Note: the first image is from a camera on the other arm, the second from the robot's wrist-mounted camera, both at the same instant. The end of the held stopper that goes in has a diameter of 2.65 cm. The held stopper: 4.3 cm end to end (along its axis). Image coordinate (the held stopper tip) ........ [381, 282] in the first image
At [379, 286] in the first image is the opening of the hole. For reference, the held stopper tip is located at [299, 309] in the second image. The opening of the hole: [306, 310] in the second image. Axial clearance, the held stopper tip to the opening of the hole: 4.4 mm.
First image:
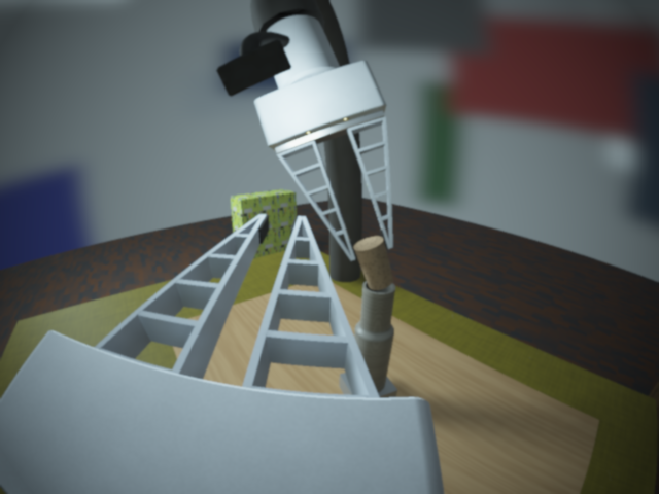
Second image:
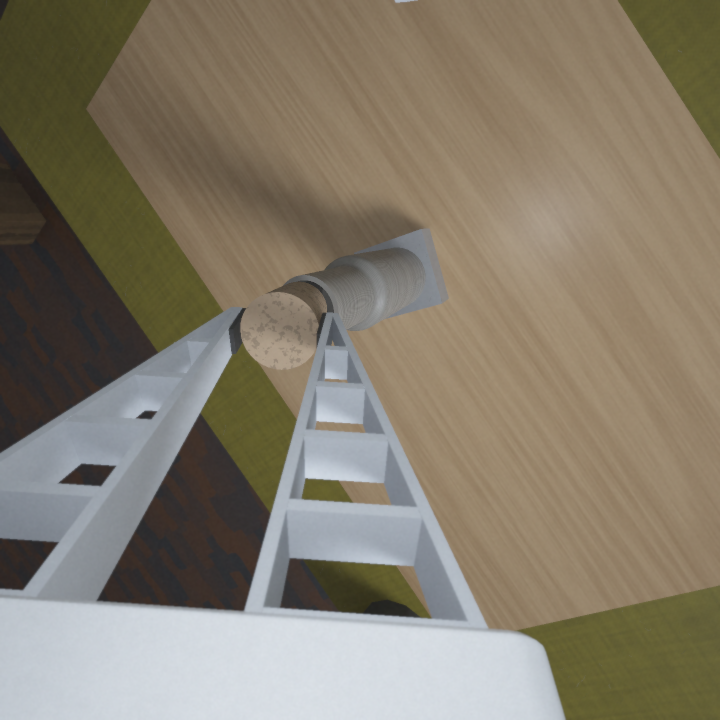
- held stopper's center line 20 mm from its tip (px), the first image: [375, 264]
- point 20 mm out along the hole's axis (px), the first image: [381, 267]
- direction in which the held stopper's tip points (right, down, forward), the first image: [0.34, 0.88, 0.33]
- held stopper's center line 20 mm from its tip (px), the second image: [291, 318]
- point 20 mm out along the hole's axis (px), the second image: [283, 319]
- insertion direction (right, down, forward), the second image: [0.38, -0.28, 0.88]
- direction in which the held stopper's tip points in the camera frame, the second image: [0.03, -0.29, 0.96]
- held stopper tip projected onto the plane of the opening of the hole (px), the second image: [304, 307]
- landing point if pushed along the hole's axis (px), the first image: [380, 286]
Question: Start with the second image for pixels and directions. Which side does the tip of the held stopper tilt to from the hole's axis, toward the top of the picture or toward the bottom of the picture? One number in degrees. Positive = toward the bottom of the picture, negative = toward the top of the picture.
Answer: -7
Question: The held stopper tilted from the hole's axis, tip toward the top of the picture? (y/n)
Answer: yes
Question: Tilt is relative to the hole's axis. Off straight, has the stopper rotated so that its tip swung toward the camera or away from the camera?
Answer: Away from the camera
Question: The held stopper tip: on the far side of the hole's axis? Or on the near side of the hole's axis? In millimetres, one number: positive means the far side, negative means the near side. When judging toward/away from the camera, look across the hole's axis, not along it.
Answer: 1
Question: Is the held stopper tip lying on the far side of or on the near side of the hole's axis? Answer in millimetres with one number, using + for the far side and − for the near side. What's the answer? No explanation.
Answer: 1
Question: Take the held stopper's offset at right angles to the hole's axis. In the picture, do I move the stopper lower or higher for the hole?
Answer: Move it lower in the picture.
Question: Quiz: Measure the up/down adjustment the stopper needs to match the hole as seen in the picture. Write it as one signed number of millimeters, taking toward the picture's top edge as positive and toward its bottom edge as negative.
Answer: -2 mm
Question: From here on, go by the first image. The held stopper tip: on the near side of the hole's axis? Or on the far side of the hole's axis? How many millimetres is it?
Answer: 1 mm to the near side
